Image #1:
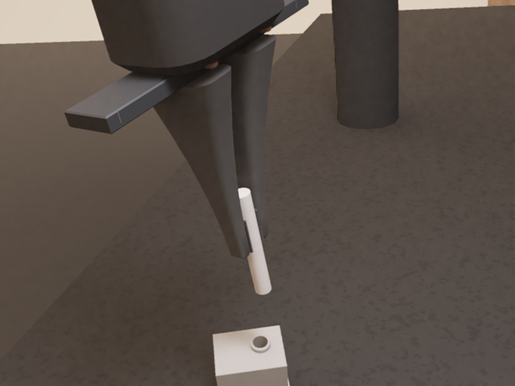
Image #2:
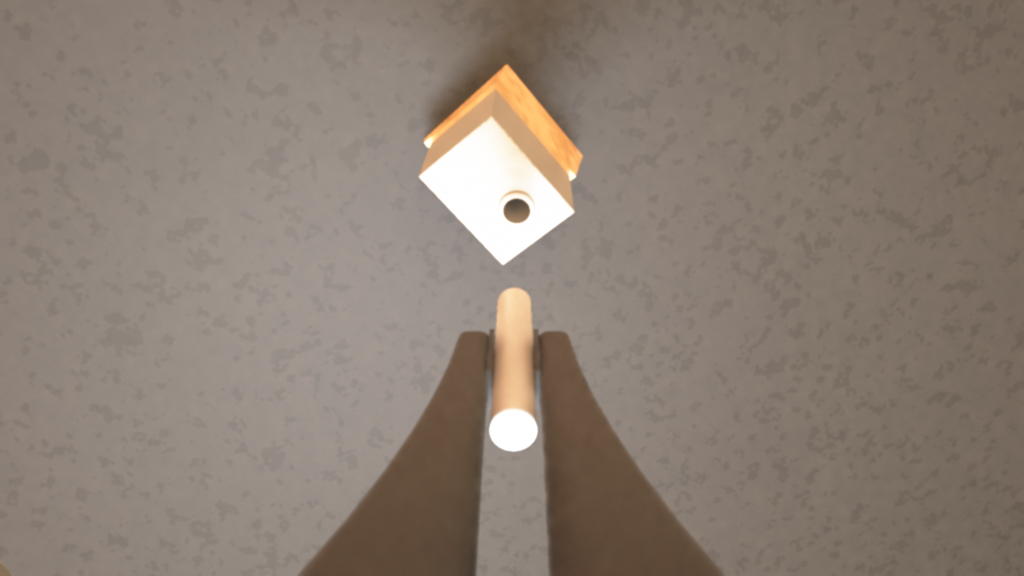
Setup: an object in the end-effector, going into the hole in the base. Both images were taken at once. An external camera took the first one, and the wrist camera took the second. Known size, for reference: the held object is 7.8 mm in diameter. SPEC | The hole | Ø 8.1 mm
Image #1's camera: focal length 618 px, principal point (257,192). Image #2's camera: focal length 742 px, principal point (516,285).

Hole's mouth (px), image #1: (260,341)
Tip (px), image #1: (263,289)
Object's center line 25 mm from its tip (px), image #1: (253,247)
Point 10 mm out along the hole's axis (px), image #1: (258,329)
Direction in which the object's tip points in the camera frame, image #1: [0.18, 0.83, 0.52]
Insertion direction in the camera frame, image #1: [0.07, 0.80, 0.60]
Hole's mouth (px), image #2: (516,211)
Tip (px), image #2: (514,303)
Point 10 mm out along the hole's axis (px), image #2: (516,226)
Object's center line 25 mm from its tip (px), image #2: (514,350)
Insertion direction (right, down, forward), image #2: [0.01, -0.49, 0.87]
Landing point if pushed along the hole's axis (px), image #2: (516,227)
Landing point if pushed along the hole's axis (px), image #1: (268,345)

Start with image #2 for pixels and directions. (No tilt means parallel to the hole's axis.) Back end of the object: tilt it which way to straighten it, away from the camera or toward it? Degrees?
Away from the camera, 8°

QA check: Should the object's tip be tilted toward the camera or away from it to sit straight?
The tip should be tilted 8° toward the camera.

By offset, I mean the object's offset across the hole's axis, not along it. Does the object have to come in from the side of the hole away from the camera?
Yes

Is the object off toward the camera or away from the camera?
away from the camera

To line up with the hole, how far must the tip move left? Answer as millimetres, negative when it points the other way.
0.2

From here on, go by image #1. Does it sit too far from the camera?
No.

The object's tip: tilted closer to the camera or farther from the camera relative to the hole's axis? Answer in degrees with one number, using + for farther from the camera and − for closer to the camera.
-5

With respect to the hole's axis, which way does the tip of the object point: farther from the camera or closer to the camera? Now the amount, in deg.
5° closer
